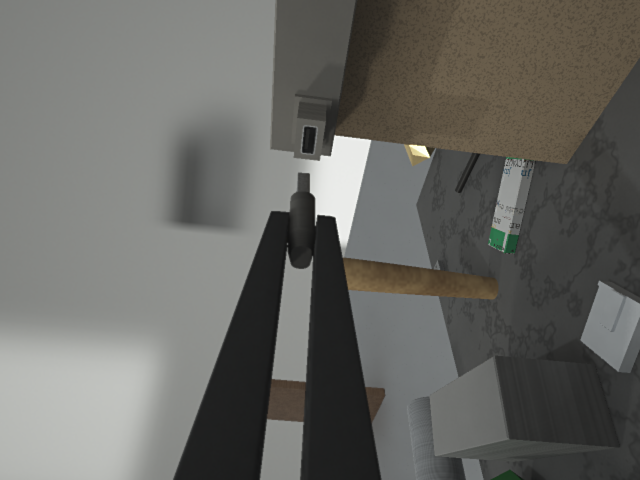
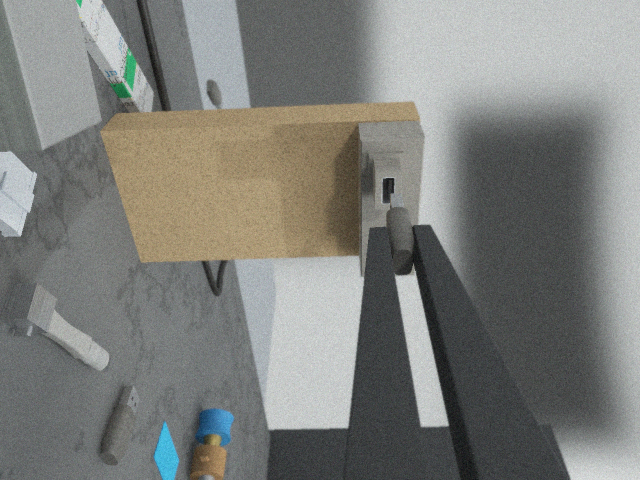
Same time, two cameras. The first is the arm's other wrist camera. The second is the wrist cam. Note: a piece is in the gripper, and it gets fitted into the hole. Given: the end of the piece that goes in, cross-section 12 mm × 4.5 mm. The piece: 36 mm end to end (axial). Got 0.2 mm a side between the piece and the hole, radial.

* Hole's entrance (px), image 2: (388, 190)
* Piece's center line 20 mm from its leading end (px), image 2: (399, 235)
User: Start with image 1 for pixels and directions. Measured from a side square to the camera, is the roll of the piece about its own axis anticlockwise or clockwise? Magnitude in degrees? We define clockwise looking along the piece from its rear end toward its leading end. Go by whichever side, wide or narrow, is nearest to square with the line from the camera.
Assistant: 2° clockwise
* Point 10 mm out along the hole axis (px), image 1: (307, 154)
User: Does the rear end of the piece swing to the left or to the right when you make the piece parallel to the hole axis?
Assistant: Left
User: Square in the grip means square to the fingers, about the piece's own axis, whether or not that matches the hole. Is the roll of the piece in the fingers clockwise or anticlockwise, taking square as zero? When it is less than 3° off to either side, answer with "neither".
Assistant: neither
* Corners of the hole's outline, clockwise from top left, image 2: (382, 178), (394, 177), (393, 203), (382, 203)
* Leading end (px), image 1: (302, 185)
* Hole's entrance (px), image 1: (309, 140)
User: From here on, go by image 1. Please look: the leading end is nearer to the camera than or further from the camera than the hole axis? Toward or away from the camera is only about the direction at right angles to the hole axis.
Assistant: Further
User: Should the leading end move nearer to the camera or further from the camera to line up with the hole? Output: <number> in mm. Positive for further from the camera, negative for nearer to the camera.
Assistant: -5.5
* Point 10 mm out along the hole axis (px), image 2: (390, 202)
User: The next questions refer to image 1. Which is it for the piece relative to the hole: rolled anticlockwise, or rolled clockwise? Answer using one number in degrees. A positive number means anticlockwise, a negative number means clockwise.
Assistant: 2
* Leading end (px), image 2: (395, 206)
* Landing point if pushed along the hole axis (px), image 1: (306, 151)
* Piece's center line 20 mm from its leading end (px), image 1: (301, 222)
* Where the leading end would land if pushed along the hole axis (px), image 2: (390, 179)
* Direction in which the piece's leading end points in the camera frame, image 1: [-0.01, -0.73, 0.68]
